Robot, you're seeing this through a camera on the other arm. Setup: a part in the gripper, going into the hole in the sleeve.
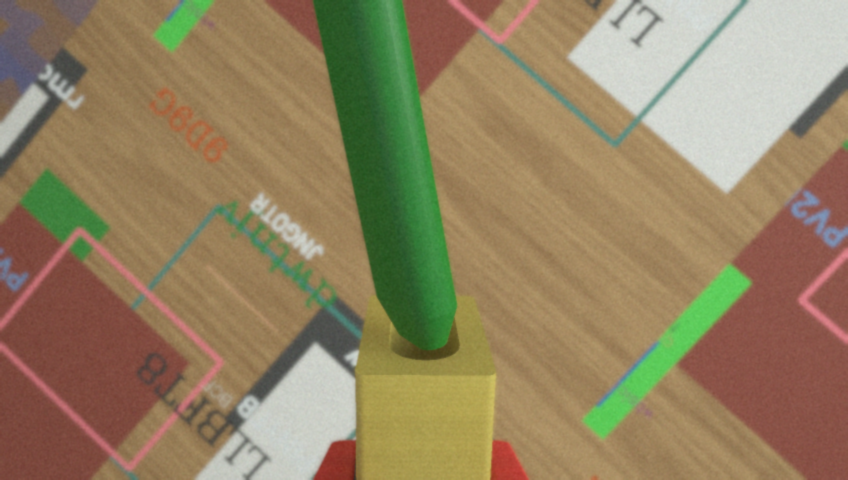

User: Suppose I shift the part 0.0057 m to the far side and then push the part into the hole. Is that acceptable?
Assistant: No. Swing the part's rear end 12 degrees right, pivoting on its leading end. Twist it 26 degrees clockwise, as seen from its rear end. Then make that move, and guide it straight in.
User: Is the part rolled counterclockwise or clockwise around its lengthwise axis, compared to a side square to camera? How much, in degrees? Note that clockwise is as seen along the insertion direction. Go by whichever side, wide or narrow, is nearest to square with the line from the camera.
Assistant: Counterclockwise, 22 degrees
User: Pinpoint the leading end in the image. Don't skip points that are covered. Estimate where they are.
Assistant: [421, 336]
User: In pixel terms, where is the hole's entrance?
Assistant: [423, 328]
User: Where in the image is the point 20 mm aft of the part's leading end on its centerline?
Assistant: [381, 136]
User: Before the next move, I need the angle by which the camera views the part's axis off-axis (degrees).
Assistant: 67 degrees
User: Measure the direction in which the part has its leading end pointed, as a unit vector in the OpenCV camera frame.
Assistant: [0.18, 0.96, 0.23]
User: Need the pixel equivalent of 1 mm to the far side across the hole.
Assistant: 3.7
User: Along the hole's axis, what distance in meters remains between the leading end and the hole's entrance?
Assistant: 0.0016 m
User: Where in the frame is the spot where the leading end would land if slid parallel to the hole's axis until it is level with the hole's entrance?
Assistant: [421, 351]
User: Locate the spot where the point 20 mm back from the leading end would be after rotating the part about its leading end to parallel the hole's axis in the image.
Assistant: [425, 133]
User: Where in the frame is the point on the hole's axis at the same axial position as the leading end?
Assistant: [423, 314]
